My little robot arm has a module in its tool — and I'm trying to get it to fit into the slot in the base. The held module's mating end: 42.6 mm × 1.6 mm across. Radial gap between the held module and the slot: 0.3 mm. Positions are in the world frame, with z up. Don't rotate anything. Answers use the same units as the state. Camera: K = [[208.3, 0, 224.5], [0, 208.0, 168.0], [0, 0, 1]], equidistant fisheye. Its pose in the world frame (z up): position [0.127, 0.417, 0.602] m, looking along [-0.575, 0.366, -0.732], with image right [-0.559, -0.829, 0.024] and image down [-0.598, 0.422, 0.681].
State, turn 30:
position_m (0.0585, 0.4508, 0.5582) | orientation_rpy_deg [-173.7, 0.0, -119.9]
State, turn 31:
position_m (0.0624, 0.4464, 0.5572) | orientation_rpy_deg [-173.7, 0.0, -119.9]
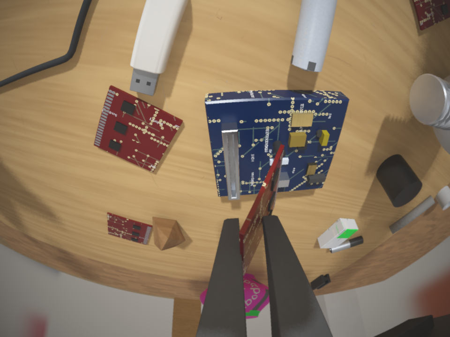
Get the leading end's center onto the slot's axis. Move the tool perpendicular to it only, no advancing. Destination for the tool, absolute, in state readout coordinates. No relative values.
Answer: (0.0716, 0.4655, 0.5572)

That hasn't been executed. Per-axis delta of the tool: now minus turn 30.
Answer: (0.0039, -0.0044, -0.0010)
